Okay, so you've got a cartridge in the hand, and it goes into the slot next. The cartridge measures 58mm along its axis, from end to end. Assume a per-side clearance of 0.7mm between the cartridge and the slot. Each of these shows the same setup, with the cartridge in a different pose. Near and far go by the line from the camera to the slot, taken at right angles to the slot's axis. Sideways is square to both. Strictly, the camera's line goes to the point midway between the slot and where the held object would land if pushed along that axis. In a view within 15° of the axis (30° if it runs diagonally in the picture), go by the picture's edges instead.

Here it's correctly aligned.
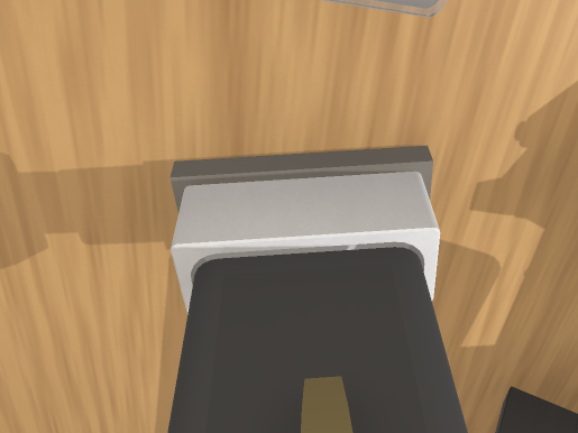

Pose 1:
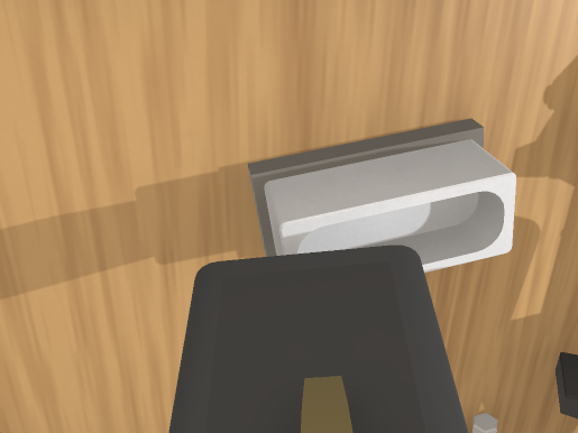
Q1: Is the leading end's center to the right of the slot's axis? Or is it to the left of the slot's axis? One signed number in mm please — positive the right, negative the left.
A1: -21
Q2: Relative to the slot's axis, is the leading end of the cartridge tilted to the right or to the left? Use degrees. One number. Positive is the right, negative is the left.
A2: 13

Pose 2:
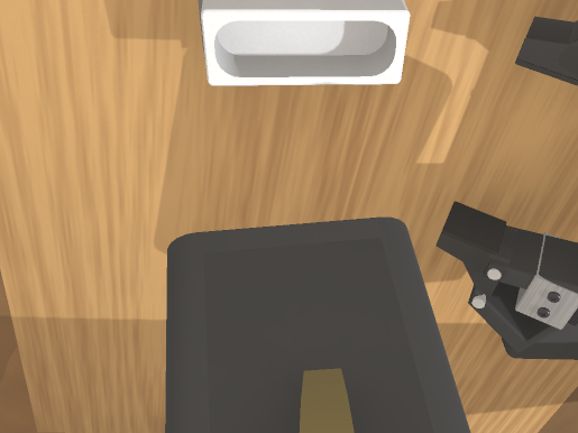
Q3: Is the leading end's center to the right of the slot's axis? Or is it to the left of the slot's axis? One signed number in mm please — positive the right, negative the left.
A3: -8
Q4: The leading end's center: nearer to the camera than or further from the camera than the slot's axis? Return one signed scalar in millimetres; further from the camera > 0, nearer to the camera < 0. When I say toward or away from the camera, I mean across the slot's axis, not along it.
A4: 8
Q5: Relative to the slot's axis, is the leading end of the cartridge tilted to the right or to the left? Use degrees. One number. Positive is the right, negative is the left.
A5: -3

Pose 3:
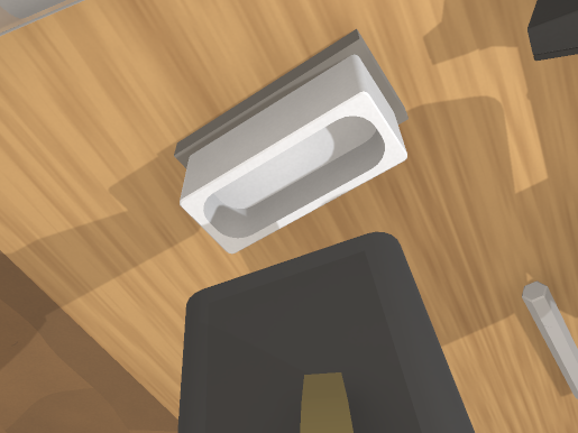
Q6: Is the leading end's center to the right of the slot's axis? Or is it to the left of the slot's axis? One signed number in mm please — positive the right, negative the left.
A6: 0
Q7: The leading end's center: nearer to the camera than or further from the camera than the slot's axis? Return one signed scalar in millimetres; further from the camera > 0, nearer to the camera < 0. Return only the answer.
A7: 6
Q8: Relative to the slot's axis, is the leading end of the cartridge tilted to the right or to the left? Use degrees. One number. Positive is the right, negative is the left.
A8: -4
